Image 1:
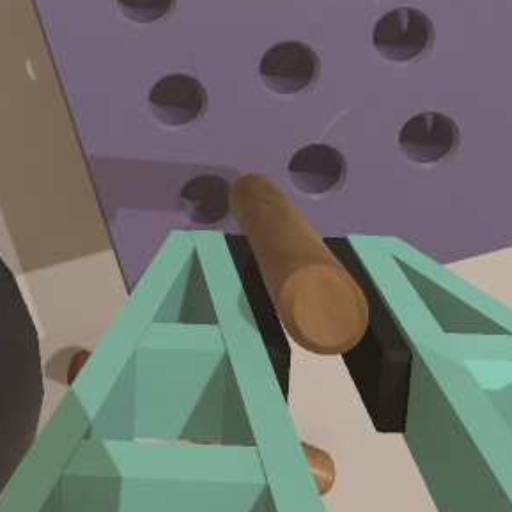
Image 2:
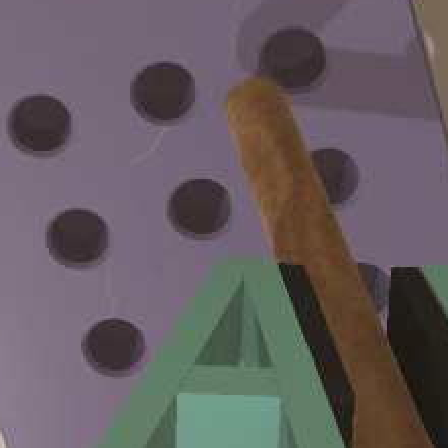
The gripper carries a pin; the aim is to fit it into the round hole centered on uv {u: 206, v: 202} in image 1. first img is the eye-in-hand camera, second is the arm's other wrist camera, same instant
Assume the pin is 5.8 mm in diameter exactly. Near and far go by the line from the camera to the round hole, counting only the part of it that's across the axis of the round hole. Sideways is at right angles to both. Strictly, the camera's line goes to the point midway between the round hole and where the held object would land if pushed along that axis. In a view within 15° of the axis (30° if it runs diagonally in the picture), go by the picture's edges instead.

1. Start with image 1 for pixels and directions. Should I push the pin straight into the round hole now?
Not yet. Tilt the pin's tail end 22 degrees to the far side, pivoting on its tip. Shift the pin 5.1 mm left. Then slide it straight in.
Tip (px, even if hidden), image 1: (255, 199)
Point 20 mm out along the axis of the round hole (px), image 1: (254, 317)
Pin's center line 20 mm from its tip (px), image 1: (280, 240)
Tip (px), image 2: (251, 95)
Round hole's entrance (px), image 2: (295, 59)
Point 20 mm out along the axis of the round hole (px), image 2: (340, 157)
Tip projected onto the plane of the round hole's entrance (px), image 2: (246, 81)
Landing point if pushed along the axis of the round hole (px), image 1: (247, 183)
